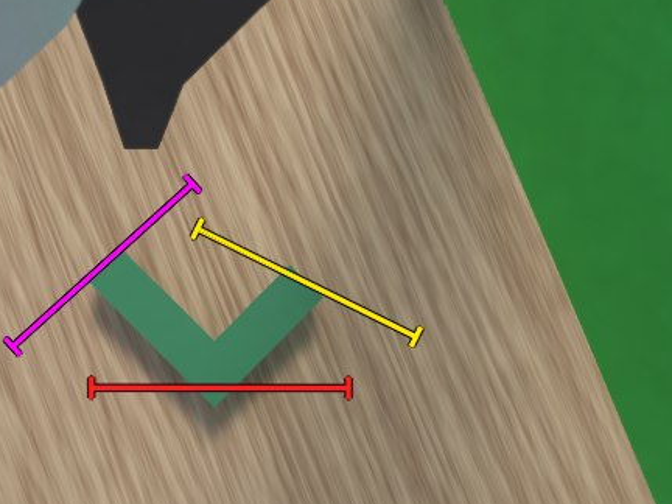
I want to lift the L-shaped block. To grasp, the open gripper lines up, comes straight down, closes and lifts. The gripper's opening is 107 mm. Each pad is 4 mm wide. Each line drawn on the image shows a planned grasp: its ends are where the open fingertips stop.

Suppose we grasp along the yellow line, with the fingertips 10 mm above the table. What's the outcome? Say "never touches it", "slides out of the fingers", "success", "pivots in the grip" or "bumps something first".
slides out of the fingers
